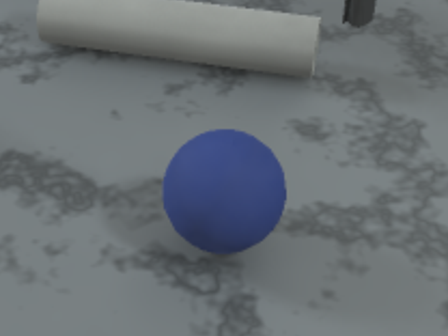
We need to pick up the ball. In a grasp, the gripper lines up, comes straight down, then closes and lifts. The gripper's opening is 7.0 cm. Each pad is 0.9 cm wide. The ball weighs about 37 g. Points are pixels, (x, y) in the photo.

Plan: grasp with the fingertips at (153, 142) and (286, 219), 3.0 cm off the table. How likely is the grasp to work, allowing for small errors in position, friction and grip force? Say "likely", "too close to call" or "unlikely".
likely
